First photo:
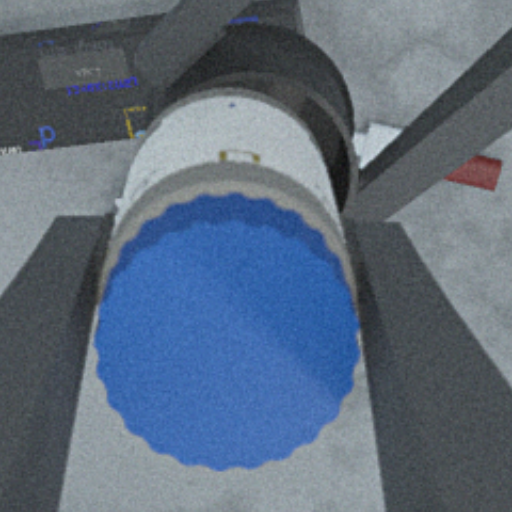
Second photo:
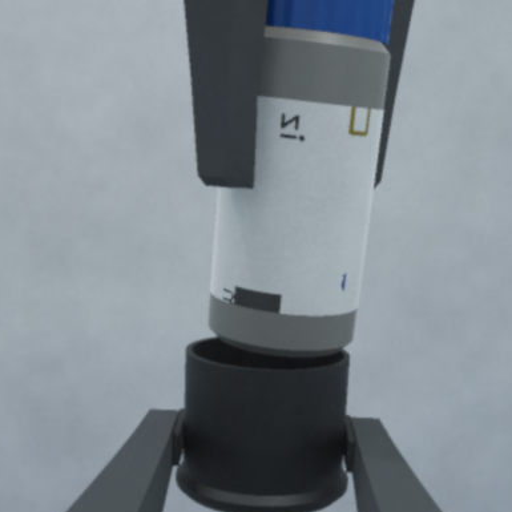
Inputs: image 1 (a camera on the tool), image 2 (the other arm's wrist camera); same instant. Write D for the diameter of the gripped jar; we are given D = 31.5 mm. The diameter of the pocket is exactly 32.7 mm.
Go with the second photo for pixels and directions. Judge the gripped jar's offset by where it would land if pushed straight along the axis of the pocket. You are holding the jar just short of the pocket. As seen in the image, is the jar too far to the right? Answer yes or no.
Yes
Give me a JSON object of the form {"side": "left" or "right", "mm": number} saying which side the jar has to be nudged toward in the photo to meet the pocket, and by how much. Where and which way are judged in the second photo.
{"side": "left", "mm": 2.4}
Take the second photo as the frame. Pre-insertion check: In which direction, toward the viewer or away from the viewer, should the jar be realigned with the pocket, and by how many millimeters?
Toward the viewer, 2.8 mm
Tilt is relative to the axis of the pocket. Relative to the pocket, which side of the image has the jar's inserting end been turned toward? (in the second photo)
Left
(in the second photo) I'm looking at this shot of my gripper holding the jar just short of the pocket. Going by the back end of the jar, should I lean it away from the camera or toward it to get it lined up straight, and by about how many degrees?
Away from the camera, 3°
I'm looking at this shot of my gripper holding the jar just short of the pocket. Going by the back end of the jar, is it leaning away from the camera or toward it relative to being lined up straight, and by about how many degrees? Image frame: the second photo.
Toward the camera, 3°
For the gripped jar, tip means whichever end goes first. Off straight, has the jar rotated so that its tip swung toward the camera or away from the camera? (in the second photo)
Away from the camera
